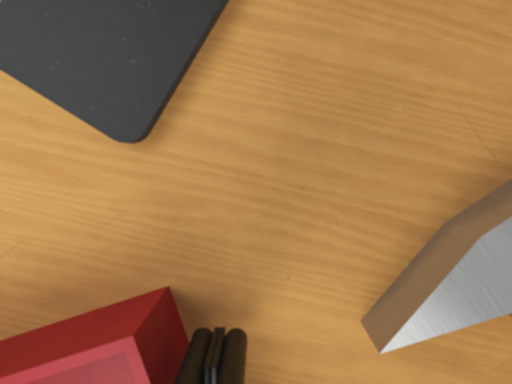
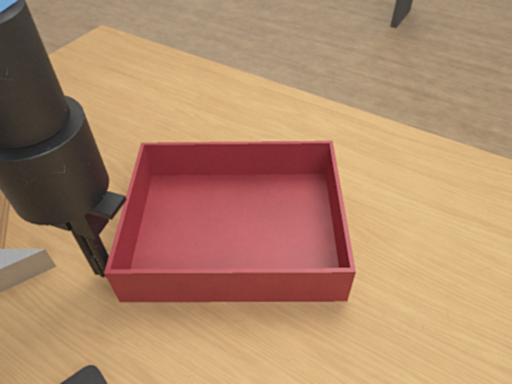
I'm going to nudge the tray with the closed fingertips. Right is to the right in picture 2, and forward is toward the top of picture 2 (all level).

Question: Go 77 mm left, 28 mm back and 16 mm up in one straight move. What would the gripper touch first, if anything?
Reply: Nothing
